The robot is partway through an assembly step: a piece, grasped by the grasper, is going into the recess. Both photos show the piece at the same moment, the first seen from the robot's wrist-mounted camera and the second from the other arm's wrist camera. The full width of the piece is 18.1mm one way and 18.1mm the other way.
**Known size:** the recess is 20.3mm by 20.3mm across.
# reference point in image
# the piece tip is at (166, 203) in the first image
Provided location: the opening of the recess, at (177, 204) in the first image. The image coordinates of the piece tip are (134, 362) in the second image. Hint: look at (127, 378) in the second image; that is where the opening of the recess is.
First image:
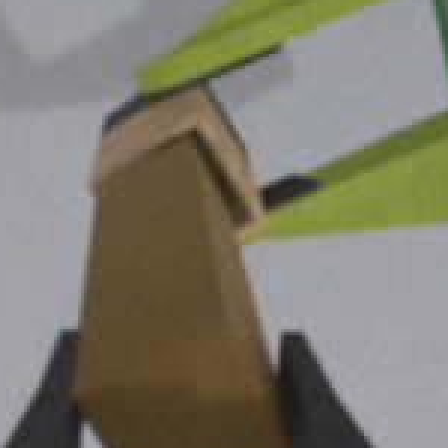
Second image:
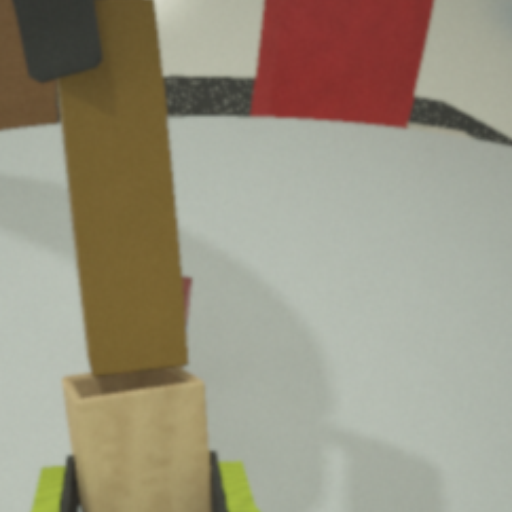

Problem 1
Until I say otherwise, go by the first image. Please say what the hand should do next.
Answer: Roll the piece 5 degrees counterclockwise, as seen from its tail end. Move the piece 1.9 mm right and 1.1 mm away from the camera. Then guide it straight in.

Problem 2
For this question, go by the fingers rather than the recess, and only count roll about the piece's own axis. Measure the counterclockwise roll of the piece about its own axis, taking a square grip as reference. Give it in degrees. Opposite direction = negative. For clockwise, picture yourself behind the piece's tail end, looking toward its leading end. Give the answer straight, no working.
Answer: 28
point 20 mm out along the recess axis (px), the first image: (178, 247)
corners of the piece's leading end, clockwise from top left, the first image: (101, 184), (188, 140), (229, 223), (145, 263)
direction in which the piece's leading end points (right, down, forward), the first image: [-0.01, -0.46, 0.89]
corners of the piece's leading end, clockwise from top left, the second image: (89, 359), (169, 349), (185, 366), (94, 377)
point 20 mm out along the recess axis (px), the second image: (116, 277)
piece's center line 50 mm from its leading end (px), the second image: (109, 111)
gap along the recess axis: 2.8 mm
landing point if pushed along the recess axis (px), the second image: (136, 375)
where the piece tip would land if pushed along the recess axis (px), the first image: (166, 198)

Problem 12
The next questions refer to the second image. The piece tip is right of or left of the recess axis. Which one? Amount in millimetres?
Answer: right, 1.7 mm
